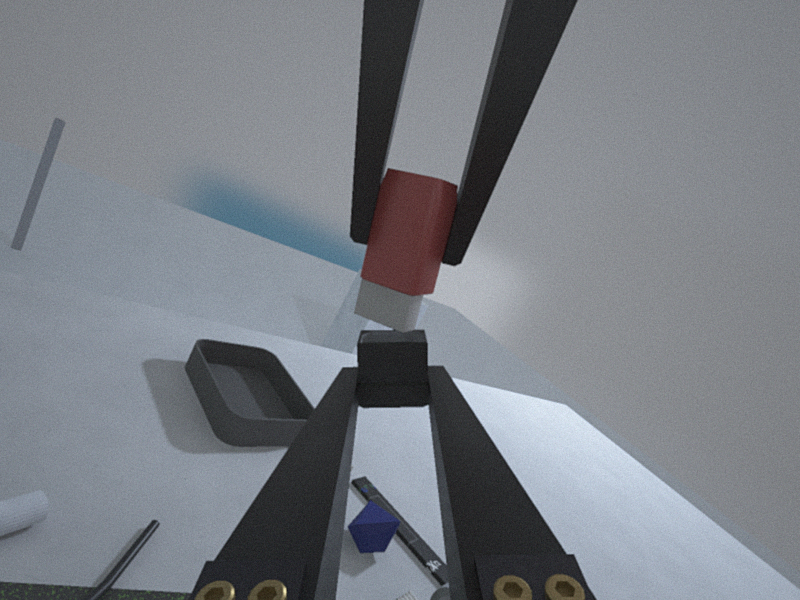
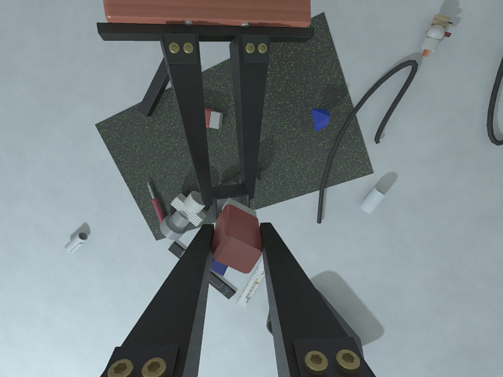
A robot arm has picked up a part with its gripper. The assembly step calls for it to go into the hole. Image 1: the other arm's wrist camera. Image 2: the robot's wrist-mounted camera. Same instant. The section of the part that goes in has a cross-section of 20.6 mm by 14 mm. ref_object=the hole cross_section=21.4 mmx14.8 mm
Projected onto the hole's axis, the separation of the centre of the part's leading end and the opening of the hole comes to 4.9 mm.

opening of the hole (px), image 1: x=392, y=335
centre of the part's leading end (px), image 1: x=388, y=321
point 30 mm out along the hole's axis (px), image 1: x=391, y=251
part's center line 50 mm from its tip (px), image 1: x=422, y=180
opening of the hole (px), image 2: x=233, y=207
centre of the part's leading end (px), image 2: x=237, y=212
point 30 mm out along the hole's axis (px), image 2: x=245, y=226
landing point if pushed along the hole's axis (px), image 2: x=235, y=210
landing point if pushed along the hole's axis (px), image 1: x=388, y=334

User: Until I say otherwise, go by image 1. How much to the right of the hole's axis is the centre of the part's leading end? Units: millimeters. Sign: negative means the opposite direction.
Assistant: -1.5

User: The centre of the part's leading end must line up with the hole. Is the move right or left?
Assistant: right

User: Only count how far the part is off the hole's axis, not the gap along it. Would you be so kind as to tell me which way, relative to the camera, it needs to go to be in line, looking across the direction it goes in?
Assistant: Toward the camera

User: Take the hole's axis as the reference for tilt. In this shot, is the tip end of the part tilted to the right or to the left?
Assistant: It's tilted to the left.

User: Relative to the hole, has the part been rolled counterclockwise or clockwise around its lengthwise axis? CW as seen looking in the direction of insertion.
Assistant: clockwise

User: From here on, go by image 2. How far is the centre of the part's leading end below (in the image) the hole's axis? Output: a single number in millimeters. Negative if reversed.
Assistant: +1.9

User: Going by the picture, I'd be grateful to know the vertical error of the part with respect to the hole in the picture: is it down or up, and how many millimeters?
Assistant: Down, 1.9 mm
